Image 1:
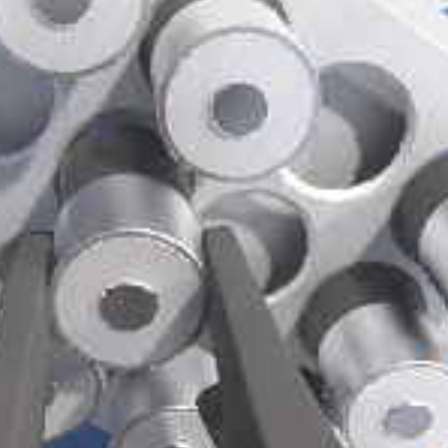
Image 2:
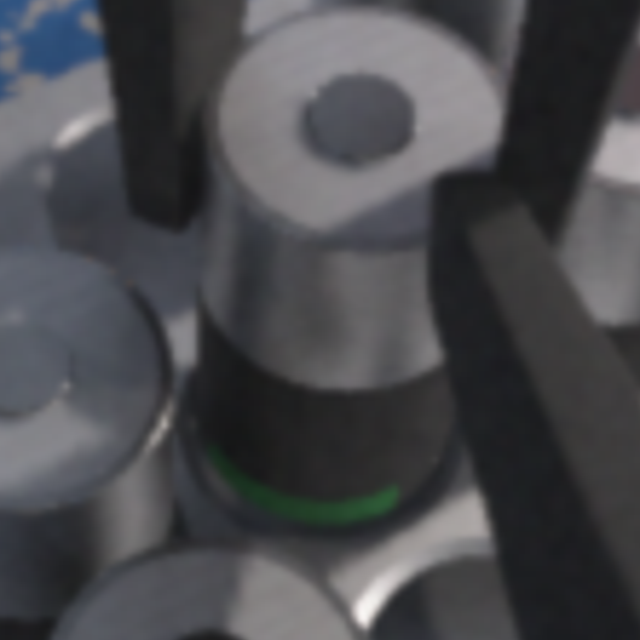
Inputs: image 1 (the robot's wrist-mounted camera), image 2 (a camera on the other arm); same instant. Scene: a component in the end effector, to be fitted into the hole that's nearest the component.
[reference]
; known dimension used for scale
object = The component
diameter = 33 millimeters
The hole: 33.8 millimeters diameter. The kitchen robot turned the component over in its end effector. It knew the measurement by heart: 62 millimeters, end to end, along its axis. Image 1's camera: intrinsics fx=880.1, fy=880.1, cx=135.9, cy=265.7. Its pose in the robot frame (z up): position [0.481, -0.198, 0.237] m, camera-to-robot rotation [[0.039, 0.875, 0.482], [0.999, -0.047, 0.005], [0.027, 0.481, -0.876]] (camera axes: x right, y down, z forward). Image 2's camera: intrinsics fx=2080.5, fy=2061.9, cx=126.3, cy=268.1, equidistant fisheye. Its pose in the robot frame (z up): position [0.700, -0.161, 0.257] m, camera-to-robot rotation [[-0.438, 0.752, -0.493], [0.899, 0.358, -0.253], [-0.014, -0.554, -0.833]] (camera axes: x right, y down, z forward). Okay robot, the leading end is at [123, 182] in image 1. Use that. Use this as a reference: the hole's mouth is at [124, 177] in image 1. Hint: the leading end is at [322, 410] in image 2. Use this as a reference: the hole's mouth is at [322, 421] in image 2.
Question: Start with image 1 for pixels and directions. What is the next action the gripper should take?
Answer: It's lined up and straight, so slide it straight in.
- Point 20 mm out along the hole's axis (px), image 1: [125, 209]
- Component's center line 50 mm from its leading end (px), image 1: [128, 277]
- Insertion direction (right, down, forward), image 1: [-0.03, -0.48, 0.88]
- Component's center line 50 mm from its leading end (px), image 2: [353, 182]
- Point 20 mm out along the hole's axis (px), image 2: [333, 340]
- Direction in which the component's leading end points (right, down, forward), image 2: [0.01, 0.55, 0.83]
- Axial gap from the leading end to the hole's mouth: 3.0 mm
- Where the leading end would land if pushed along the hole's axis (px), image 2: [320, 421]
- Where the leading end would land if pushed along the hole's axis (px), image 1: [123, 177]
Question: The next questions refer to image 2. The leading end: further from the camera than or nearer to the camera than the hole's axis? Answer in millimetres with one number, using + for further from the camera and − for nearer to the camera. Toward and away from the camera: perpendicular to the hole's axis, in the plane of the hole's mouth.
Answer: -0.1
